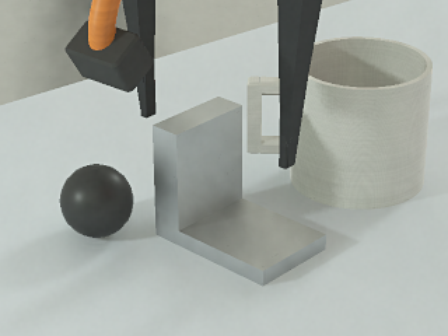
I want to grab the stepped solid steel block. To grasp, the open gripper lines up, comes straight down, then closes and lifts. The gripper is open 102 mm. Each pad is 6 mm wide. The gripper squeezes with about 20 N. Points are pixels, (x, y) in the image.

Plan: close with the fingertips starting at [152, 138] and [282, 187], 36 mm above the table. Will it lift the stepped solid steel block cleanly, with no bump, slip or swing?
Yes.
